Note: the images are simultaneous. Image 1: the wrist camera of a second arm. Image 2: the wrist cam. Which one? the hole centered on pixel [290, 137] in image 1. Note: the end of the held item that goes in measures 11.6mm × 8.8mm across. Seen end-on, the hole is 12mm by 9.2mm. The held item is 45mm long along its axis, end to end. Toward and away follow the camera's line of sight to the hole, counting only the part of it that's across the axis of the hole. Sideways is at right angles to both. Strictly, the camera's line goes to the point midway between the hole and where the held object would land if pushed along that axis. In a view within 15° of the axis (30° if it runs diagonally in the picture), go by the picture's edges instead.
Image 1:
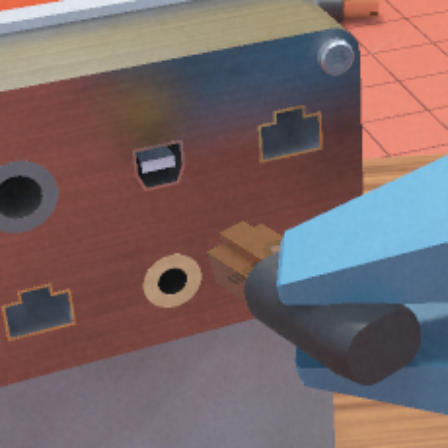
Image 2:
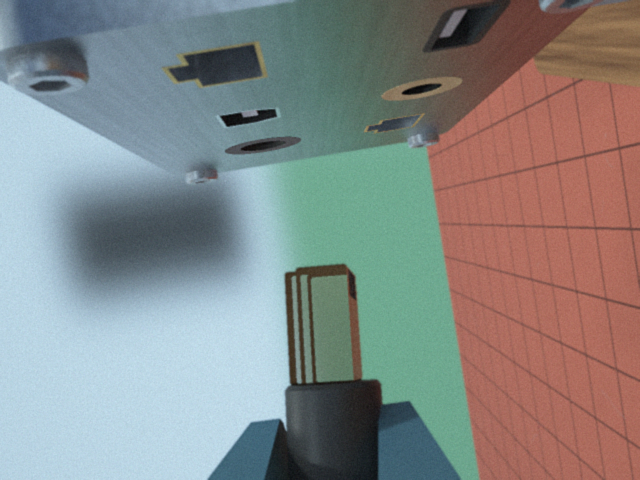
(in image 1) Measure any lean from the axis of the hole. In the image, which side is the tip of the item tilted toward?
Left

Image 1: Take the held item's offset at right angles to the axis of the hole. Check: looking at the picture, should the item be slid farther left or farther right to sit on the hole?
Farther right

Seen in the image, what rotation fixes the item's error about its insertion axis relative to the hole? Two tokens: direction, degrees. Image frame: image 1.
clockwise 9
